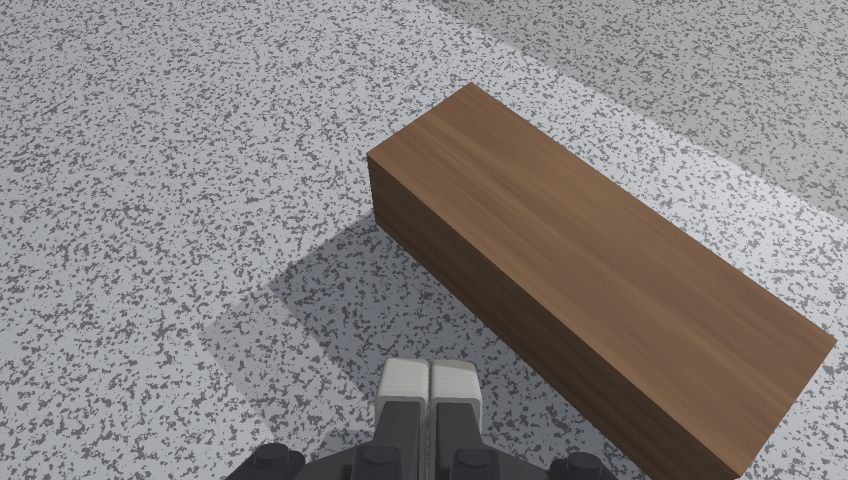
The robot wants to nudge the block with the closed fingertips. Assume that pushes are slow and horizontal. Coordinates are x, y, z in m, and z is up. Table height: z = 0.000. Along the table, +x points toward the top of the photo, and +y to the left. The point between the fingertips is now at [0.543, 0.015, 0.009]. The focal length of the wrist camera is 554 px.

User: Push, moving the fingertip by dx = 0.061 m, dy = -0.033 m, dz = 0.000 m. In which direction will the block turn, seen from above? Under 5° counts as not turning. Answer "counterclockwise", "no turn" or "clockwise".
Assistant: clockwise
